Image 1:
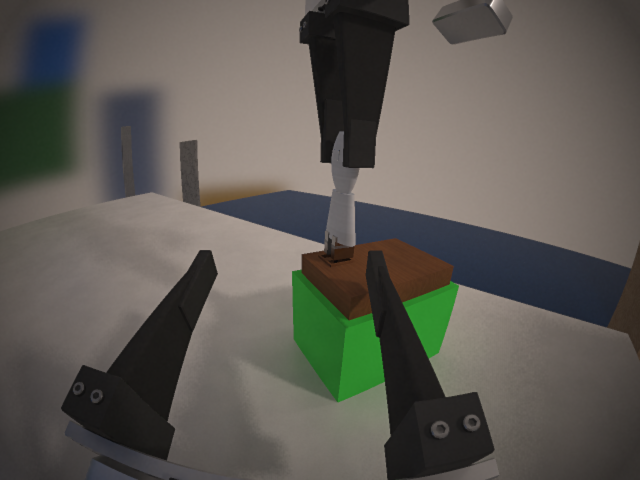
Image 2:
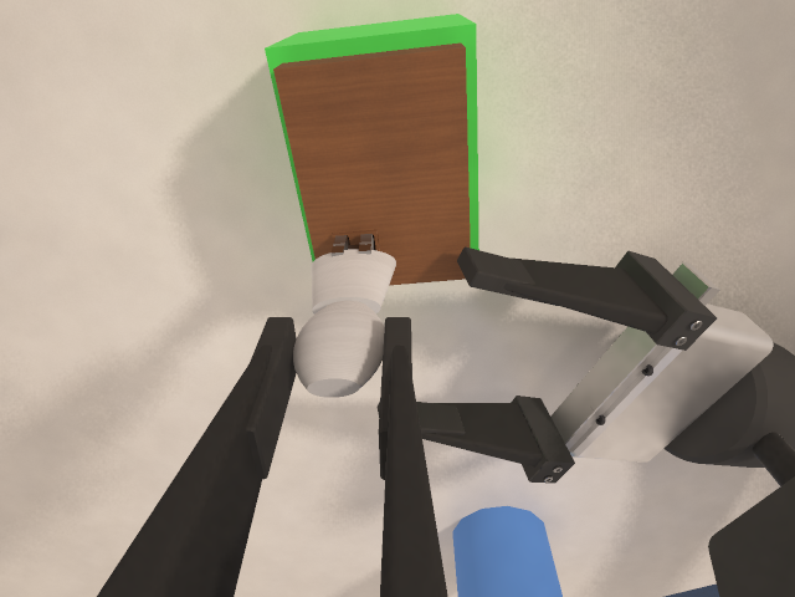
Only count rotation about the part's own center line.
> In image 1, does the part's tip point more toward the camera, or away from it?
Away
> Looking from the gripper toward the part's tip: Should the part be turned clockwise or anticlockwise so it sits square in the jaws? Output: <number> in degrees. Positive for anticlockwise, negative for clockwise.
-3.4
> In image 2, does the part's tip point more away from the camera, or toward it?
Away
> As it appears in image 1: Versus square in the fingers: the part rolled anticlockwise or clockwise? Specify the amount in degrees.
3.4 deg anticlockwise
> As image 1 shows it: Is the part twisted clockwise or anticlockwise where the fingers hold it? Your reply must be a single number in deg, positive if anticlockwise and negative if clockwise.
+3.4
